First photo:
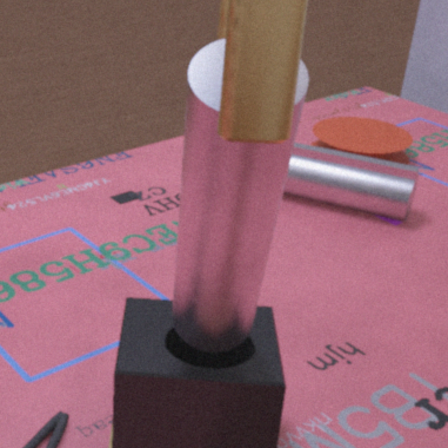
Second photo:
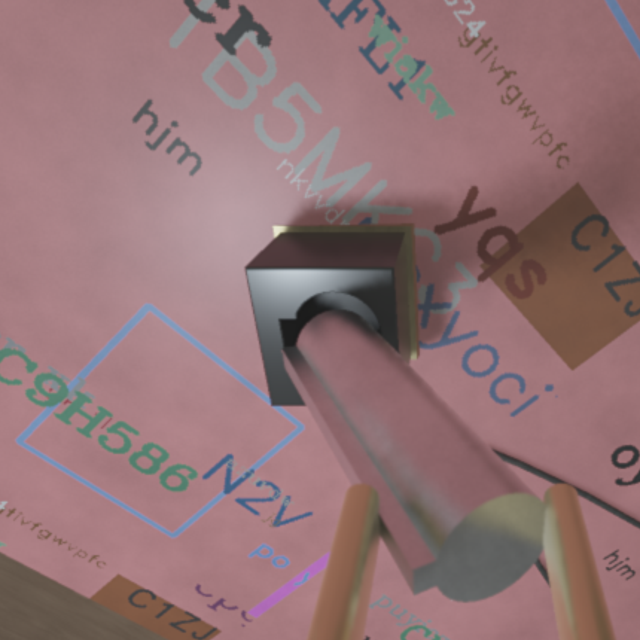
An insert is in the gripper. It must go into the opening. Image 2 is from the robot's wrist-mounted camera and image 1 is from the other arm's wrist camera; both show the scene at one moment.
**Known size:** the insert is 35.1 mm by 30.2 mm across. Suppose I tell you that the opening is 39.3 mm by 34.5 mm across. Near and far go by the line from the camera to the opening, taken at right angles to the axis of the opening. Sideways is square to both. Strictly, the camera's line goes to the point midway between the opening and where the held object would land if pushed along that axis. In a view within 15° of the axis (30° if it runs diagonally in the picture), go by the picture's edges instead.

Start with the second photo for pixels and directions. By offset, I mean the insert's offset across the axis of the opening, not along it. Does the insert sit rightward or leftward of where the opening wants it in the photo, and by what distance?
Rightward, 1.8 mm

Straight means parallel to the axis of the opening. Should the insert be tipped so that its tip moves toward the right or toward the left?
Its tip should move toward the right.

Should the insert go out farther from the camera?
Yes

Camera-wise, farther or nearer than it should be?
Nearer
